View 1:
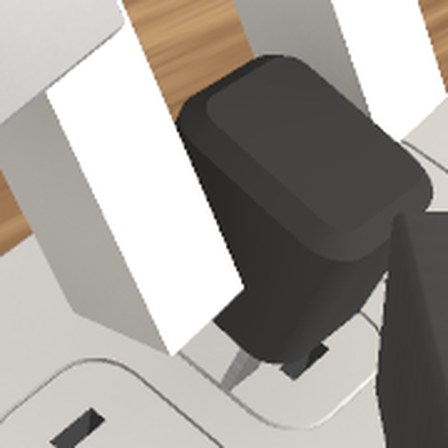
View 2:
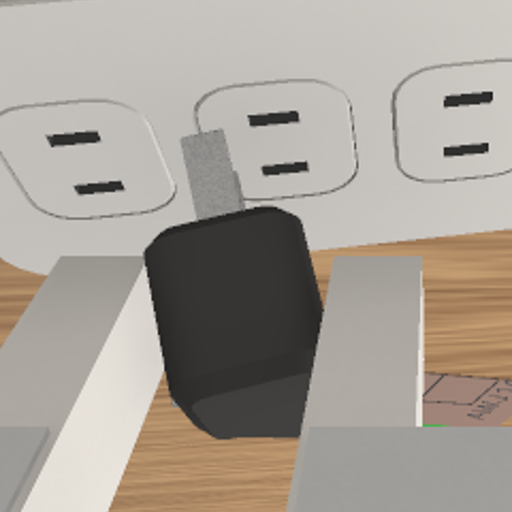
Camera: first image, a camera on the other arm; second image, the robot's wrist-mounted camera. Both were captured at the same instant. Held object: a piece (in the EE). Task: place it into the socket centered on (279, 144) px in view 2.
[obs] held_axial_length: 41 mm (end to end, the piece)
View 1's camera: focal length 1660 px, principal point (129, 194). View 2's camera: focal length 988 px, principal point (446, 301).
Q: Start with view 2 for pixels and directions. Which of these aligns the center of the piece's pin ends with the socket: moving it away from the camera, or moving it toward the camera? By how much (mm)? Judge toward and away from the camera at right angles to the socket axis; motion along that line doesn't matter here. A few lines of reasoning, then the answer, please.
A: View 2: leading end at (210, 156), socket at (279, 144)
View 1: leading end at (202, 344), socket at (268, 330)
Let g be the gap along the axis, d the offset away from view 2's camera, and s the offset to the right in view 2
s ≈ -10.7 mm
In view 2 it looks 1.3 mm out along the axis: 0.79 g + 0.62 d + 0.03 s = 1.3
In view 1 it looks -4.0 mm out along the axis: 0.6 g - 0.48 d + 0.64 s = -4.0
Solving: g = 3.4 mm, d = -1.7 mm
Answer: away, 1.7 mm
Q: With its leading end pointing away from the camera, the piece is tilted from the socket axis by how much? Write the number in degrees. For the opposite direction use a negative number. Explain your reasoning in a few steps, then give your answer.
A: If it were straight, the piece would be seen about 52° from end-on
It's seen about 59° from end-on
Its tail end leans 59 - 52 = 7° away from the camera, so its leading end points toward the camera
Answer: -7
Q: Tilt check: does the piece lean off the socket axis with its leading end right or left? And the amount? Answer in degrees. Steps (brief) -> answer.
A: Leading end at (210, 156)
30 mm back along its center line: (249, 336)
If it were straight, that would be at (214, 330)
The difference has a component of 34.4 px right
At about 7.3 px/mm, that's 34.4 / 7.3 = 4.7 mm
Its tail end leans asin(4.7 / 30) = 9° that way, so its leading end points left
Answer: left, 9°
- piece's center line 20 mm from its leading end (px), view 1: (253, 252)
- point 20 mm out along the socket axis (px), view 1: (292, 236)
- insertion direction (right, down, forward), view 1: [-0.09, 0.64, 0.76]
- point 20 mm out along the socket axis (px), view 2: (287, 252)
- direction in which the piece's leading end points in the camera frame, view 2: [-0.27, -0.90, 0.34]
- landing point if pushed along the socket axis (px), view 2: (209, 138)
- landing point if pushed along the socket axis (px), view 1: (199, 359)
